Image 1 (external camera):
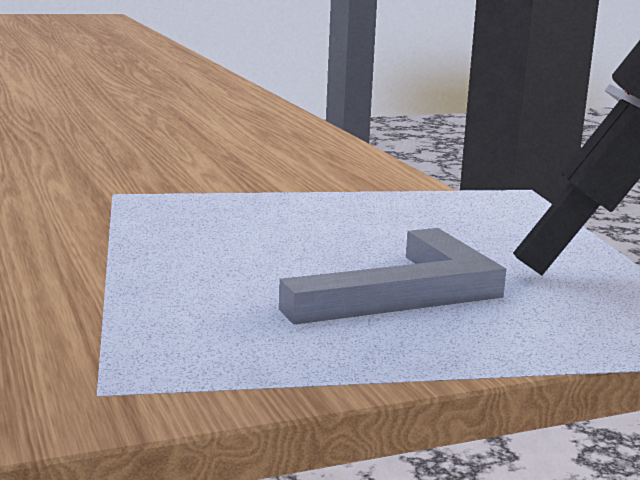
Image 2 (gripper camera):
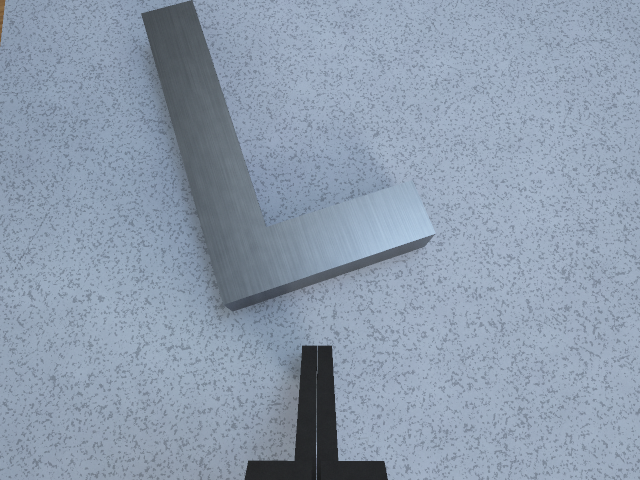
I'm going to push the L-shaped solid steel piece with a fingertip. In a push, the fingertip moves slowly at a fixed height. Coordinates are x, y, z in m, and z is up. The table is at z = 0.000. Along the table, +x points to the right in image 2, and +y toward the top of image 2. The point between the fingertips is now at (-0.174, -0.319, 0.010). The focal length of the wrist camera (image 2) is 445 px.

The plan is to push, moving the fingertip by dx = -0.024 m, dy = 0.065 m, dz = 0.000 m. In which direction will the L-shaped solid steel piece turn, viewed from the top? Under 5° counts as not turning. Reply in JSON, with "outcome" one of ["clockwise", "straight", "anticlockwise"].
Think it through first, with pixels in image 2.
The push goes from (317, 370) to (261, 212).
In image 2, it goes mostly up.
The center of mass is at (251, 173).
The push's line passes through the center of mass.
Pushing up, through the center of mass, slides it with almost no turn.
Answer: {"outcome": "straight"}

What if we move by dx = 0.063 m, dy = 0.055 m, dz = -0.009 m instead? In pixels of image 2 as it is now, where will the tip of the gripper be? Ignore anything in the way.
(460, 241)

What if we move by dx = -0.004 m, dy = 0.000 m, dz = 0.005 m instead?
(307, 370)

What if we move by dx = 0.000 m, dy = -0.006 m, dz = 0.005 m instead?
(316, 388)
